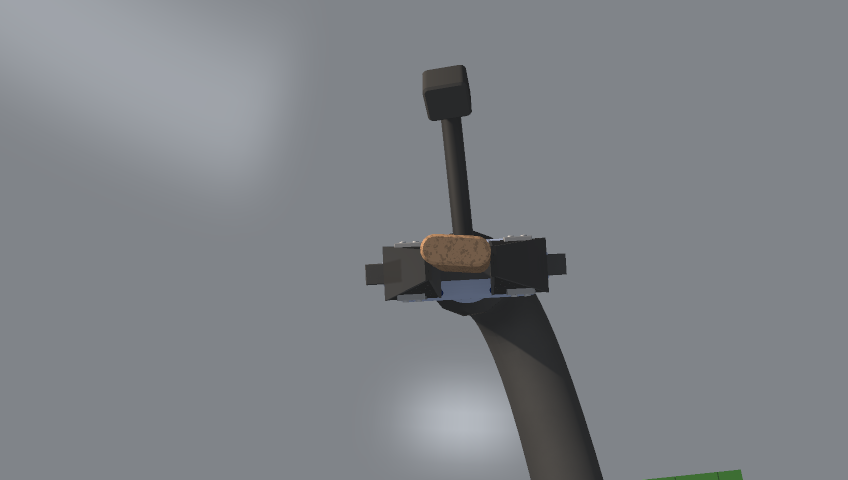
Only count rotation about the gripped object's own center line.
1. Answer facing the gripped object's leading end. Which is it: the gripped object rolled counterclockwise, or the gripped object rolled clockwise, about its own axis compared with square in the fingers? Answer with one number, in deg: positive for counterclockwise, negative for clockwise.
-6.3

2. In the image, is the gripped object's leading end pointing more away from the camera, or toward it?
Toward
